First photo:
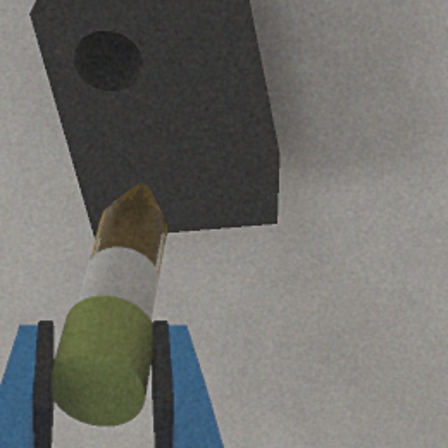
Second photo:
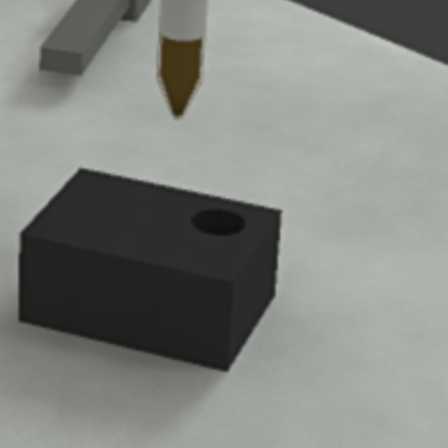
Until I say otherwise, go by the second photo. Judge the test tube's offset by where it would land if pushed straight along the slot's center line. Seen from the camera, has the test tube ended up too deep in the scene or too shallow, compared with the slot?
Too shallow

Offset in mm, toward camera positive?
5.6 mm

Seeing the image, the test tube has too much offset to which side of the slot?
The left
